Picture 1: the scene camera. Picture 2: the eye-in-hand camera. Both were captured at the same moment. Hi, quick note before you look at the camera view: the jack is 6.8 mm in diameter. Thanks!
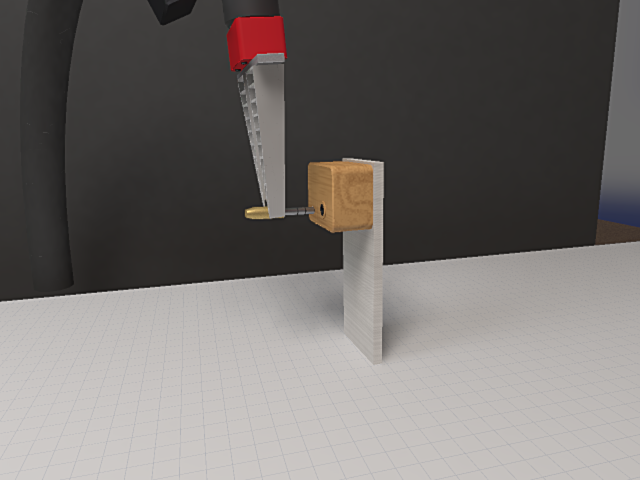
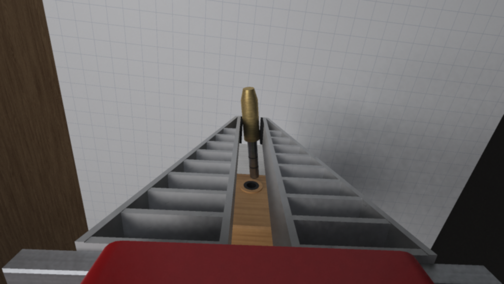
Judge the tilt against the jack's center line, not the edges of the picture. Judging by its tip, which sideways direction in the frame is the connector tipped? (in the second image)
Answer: Right

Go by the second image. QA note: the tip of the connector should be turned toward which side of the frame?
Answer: Left

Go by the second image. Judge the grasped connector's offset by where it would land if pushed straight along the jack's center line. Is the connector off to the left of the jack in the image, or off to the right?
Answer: It's off to the right.

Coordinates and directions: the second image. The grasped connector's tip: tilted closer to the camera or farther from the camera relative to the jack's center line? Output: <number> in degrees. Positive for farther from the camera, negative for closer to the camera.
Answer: +2

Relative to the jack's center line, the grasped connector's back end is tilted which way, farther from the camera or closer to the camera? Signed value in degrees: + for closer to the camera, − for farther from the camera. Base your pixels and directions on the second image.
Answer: +2
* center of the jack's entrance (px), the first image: [322, 209]
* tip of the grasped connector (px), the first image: [314, 210]
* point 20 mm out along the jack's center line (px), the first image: [300, 211]
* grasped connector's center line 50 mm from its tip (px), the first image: [260, 212]
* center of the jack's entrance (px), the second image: [251, 185]
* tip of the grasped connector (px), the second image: [254, 177]
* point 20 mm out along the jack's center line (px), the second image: [253, 160]
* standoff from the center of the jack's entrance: 6.9 mm
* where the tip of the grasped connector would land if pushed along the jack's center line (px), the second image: [254, 185]
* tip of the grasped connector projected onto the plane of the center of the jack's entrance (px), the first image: [321, 209]
